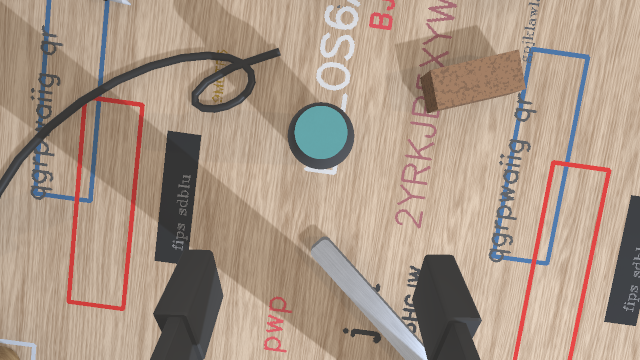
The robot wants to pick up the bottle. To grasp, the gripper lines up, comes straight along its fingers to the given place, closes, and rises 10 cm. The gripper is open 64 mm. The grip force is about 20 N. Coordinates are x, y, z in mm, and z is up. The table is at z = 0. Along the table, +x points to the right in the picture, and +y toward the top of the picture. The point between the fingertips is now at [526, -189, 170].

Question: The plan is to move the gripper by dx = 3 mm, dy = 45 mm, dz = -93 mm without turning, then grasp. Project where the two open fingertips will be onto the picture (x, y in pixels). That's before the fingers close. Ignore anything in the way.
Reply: [271, 144] and [378, 146]

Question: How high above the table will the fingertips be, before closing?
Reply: 76 mm

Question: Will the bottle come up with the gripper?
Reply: Yes

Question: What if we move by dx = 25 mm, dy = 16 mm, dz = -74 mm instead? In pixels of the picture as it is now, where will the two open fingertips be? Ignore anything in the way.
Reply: [307, 196] and [423, 199]

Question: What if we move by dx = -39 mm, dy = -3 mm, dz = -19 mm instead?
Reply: [134, 263] and [301, 267]

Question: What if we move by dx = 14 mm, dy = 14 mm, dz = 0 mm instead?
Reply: [262, 230] and [462, 234]

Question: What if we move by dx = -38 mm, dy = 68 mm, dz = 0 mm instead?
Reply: [90, 56] and [299, 61]

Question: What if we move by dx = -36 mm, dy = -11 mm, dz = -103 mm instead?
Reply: [213, 232] and [312, 234]

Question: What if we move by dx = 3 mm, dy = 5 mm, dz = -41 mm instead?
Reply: [254, 230] and [397, 233]
